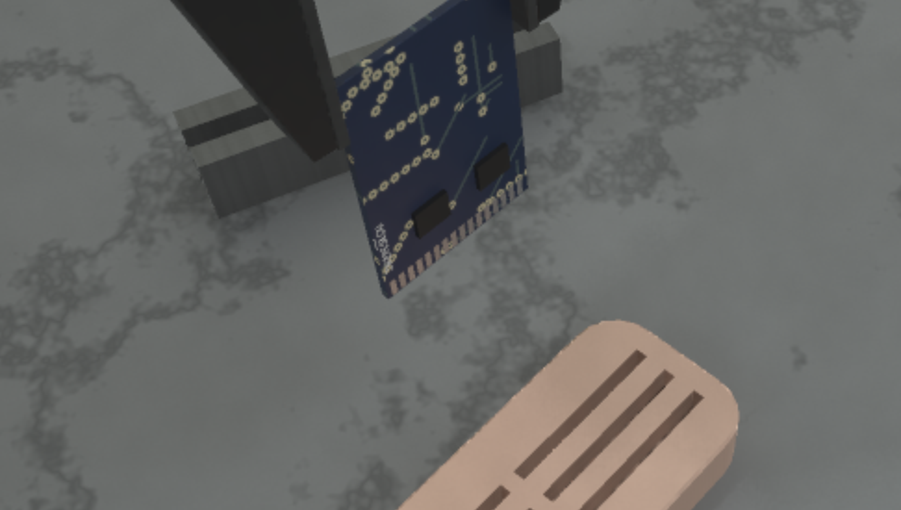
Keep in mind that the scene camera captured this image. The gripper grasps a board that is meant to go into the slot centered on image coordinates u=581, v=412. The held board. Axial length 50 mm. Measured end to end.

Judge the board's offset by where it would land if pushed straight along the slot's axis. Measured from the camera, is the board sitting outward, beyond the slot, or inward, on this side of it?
Outward
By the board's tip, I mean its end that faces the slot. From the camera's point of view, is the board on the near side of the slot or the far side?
The far side.
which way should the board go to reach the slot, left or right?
right
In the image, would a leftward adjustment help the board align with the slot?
No
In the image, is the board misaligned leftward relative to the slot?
Yes
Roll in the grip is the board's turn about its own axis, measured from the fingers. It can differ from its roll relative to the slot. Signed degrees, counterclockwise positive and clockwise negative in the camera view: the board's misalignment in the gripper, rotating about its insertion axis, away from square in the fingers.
5°
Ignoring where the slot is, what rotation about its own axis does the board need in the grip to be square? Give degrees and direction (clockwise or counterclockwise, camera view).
5° clockwise
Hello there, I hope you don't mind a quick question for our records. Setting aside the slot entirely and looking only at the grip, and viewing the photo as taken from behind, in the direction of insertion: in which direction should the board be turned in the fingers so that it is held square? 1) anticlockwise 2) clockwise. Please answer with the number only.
2
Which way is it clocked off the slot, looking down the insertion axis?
Clockwise
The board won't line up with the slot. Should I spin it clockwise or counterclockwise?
Spin it 2° counterclockwise.
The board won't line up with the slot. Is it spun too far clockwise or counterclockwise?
It's spun 2° too far clockwise.
